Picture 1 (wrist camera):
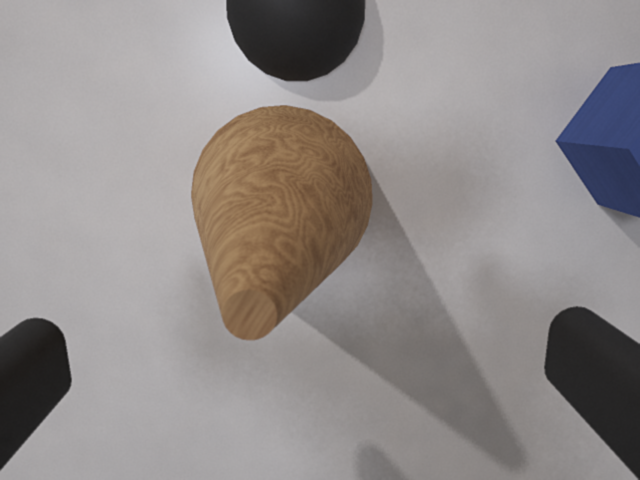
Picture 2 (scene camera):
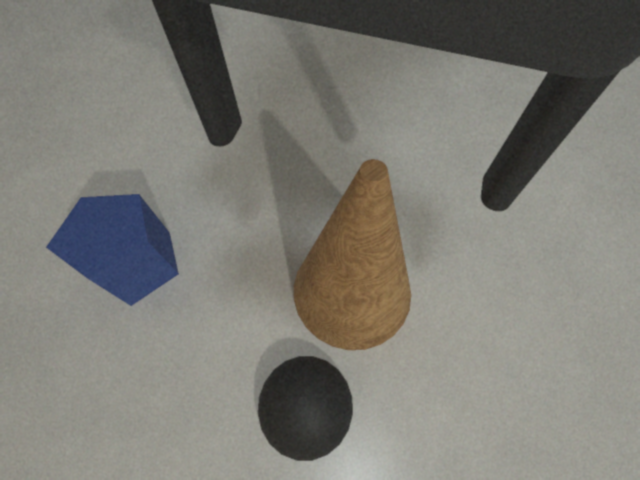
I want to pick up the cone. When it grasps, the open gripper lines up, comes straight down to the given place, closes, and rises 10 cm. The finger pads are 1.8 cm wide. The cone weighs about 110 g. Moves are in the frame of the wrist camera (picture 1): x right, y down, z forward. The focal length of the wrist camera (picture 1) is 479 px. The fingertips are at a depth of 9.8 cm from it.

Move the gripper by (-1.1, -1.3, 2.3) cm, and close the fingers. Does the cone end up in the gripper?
Yes
